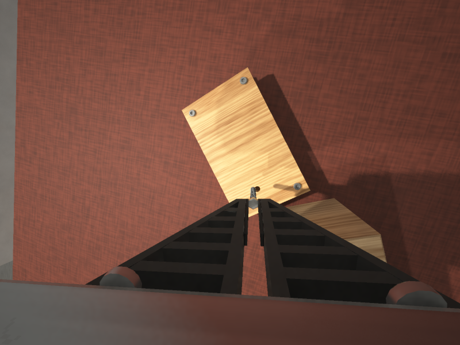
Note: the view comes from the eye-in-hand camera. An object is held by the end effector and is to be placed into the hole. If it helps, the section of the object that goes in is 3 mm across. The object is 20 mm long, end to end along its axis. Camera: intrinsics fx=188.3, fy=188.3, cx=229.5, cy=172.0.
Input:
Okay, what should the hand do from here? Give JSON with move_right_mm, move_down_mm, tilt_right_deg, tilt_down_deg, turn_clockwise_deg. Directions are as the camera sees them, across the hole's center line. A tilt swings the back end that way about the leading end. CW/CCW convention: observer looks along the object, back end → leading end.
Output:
{"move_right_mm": 1.3, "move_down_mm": 2.7, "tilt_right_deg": -6, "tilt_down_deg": -7, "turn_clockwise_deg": 0}
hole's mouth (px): (257, 189)
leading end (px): (253, 189)
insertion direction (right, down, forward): [0.21, -0.12, 0.97]
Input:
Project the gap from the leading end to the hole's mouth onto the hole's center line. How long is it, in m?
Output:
Can't tell exactly from nearly end-on: roughly 0.007 to 0.019 m. A side view would help.
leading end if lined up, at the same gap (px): (255, 194)
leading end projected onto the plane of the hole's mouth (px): (255, 184)
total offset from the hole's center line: 0.003 m
